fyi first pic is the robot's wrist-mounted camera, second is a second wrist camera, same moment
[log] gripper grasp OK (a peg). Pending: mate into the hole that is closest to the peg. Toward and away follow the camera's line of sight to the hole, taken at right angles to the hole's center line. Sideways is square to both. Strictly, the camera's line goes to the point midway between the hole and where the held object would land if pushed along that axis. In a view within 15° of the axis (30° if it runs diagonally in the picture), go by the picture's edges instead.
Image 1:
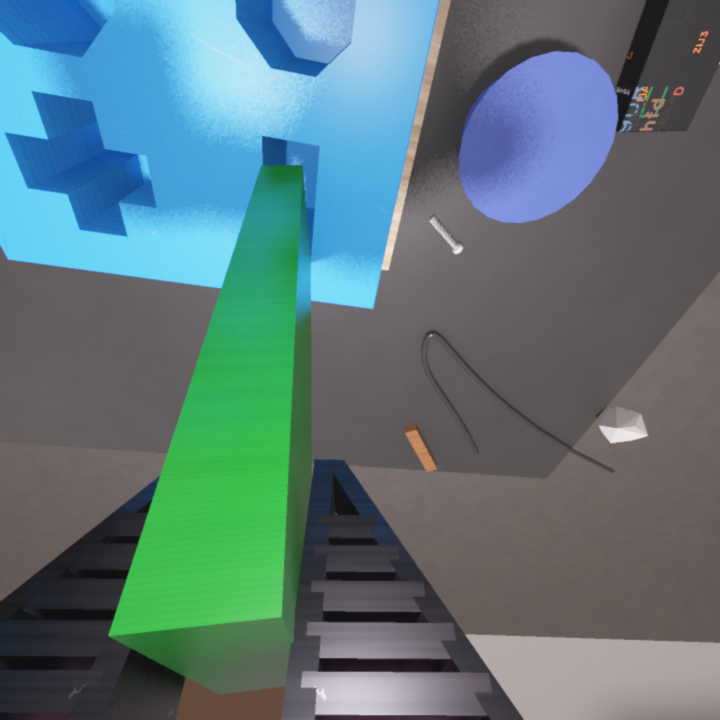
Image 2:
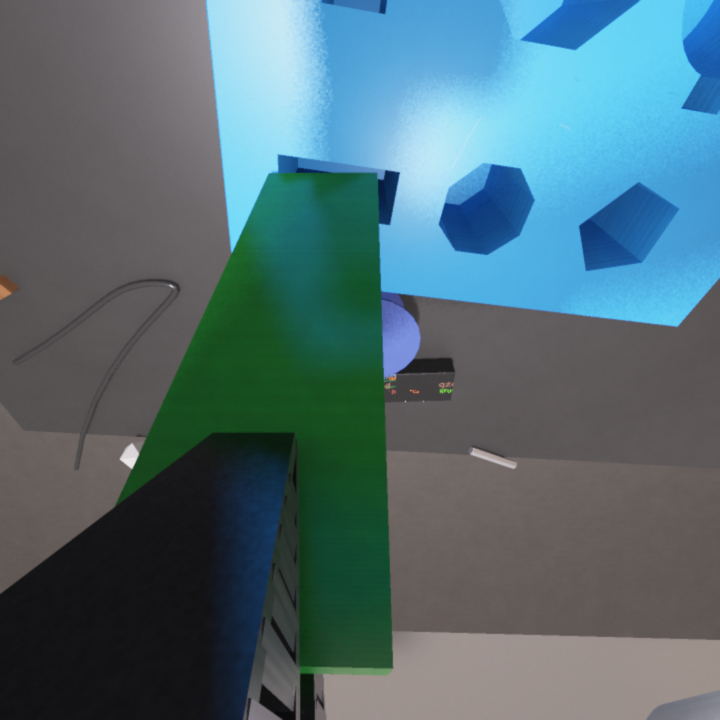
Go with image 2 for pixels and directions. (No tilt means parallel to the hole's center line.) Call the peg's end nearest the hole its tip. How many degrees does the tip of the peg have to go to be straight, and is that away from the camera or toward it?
5.9°, away from the camera
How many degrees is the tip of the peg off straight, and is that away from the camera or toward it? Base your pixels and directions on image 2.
5.9°, toward the camera
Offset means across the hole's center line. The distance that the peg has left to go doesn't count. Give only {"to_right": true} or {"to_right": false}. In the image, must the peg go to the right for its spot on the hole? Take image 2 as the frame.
{"to_right": true}
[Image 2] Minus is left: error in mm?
-4.6 mm
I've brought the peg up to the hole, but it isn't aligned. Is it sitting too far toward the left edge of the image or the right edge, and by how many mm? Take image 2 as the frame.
The left edge, 4.6 mm
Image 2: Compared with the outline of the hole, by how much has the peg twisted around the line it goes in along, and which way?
Anticlockwise, 8.3°.
